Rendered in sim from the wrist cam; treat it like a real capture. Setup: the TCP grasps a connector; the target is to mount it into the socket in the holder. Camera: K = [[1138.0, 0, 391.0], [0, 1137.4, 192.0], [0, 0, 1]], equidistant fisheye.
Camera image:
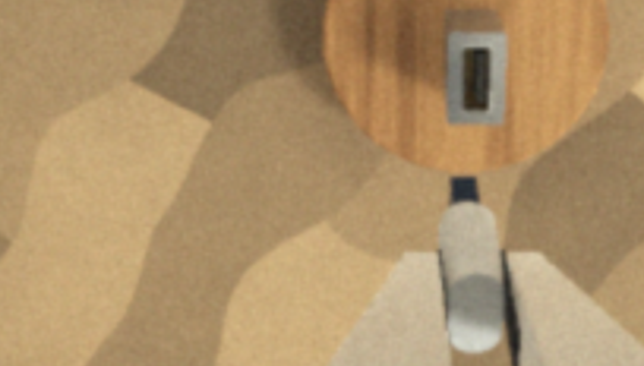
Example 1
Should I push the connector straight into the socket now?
No. Tilt the connector's rear end 3 deg to the near side, pivoting on its tip. Shift the connector 7 mm right and 12 mm to the near side. Then slide it straight in.

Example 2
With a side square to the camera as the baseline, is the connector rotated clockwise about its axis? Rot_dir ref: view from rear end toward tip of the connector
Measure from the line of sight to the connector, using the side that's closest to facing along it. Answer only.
yes
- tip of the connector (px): (461, 207)
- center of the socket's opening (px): (476, 79)
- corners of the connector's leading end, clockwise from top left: (449, 175), (476, 175), (473, 238), (447, 238)
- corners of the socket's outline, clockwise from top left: (463, 47), (491, 47), (489, 111), (461, 111)
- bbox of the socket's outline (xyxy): [461, 47, 491, 111]
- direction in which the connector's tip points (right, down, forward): [0.00, -0.45, 0.89]
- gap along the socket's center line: 30 mm
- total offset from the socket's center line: 14 mm
